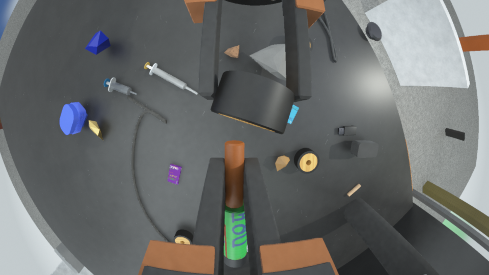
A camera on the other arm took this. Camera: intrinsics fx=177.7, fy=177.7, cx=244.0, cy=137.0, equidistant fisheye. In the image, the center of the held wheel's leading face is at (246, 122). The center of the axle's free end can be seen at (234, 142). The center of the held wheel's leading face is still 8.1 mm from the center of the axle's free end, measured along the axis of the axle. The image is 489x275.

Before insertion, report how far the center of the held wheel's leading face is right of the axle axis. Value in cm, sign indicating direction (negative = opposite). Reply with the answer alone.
0.6

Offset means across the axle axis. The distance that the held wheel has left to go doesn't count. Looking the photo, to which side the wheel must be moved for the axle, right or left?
Left

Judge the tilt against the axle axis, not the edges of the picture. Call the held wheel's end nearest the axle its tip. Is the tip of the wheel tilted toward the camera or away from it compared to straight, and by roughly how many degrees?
Toward the camera, 7°

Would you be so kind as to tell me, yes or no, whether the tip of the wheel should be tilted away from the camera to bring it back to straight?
Yes

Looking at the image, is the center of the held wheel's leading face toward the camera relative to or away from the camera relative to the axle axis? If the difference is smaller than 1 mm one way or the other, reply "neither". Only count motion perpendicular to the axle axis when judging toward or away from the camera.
Away

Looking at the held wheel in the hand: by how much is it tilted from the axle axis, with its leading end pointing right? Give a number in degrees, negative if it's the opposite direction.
-17

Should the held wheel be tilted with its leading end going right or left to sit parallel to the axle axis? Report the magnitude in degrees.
Right, 17°

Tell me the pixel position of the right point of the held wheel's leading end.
(282, 134)

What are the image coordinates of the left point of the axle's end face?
(226, 141)

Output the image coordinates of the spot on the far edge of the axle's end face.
(234, 140)

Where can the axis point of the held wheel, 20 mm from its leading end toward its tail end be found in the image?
(258, 87)

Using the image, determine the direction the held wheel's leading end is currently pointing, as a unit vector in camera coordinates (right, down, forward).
[-0.31, 0.95, 0.06]

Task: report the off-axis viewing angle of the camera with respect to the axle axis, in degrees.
78°

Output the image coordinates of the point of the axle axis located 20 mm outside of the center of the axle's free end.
(235, 99)

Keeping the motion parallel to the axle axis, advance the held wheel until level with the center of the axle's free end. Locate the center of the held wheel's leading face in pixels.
(246, 137)

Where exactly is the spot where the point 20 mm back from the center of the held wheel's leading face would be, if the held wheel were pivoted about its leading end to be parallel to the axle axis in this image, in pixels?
(247, 85)
